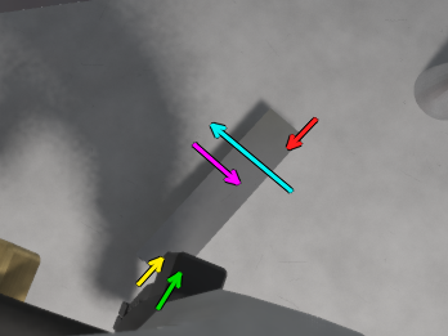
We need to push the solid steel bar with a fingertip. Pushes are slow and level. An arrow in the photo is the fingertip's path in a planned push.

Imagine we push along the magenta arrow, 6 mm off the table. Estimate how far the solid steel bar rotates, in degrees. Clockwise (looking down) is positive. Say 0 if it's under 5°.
25
